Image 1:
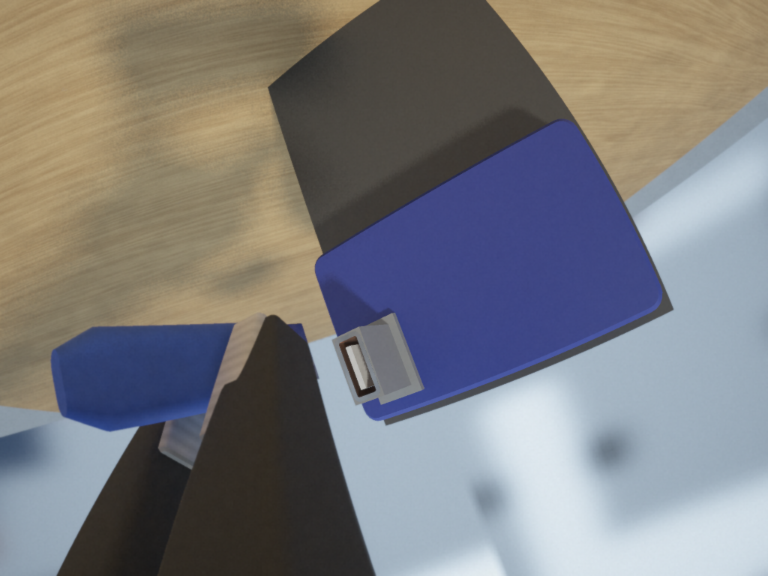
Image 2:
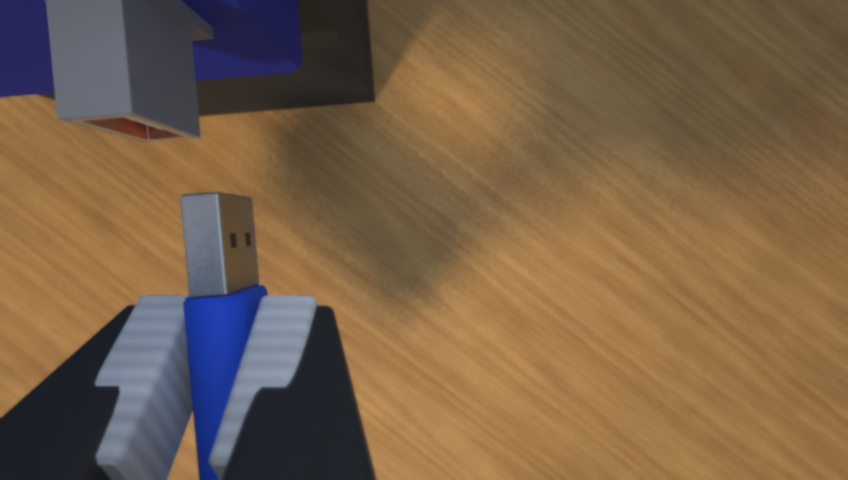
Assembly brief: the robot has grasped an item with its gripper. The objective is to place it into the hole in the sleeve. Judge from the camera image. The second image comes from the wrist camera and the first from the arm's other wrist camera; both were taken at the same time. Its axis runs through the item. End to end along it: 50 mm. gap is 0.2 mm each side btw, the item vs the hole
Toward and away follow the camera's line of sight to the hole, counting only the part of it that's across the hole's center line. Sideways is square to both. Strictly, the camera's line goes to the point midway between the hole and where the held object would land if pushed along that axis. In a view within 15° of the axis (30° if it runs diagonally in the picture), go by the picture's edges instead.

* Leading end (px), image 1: [303, 354]
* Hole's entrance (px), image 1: [357, 366]
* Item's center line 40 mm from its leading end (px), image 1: [121, 376]
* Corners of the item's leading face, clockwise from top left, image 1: [287, 330], [302, 322], [320, 379], [304, 385]
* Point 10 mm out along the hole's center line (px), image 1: [328, 373]
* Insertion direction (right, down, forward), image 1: [0.48, 0.03, 0.88]
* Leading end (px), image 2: [219, 195]
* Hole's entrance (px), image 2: [137, 129]
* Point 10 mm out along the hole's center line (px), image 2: [145, 216]
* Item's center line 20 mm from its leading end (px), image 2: [233, 354]
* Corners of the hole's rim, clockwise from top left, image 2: [79, 120], [126, 116], [184, 136], [146, 139]
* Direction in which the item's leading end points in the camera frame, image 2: [-0.08, -1.00, -0.03]
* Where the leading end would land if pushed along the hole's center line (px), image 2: [213, 133]
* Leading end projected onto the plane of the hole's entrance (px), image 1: [325, 350]
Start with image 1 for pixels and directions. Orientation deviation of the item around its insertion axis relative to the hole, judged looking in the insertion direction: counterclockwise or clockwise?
clockwise
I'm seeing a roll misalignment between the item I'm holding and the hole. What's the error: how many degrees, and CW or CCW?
2° CW
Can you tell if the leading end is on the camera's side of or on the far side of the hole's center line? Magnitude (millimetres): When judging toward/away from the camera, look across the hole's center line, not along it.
Far side, 7.2 mm
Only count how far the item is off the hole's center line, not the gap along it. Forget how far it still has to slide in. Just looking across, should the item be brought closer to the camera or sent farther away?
closer
